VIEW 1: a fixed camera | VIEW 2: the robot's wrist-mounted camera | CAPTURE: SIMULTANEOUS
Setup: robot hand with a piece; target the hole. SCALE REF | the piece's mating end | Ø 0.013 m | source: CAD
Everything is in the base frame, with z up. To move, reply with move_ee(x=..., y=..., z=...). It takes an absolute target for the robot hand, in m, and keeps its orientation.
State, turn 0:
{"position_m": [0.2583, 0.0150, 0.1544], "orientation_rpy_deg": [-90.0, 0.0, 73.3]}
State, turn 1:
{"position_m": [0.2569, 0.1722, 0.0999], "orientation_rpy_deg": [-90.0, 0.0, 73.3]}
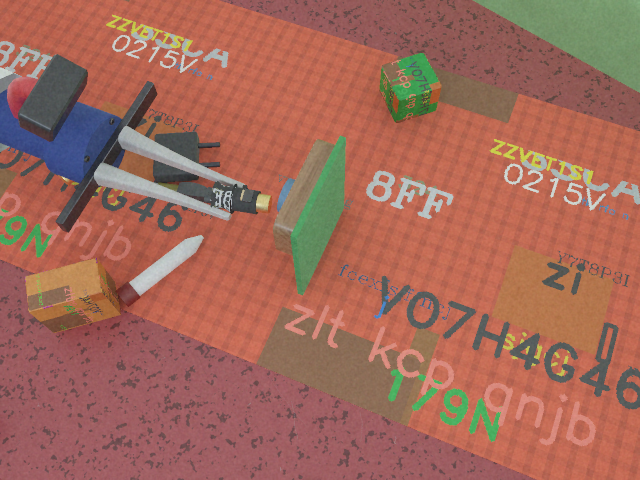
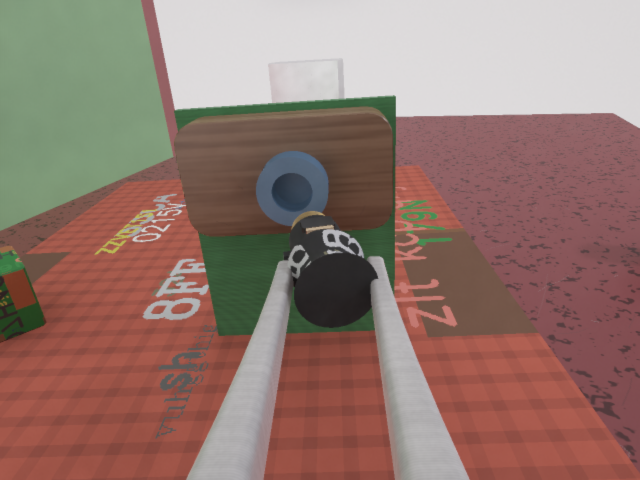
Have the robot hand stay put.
move_ee(x=0.2569, y=0.1722, z=0.0999)

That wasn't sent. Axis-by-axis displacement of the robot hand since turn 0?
[-0.0014, 0.1572, -0.0545]
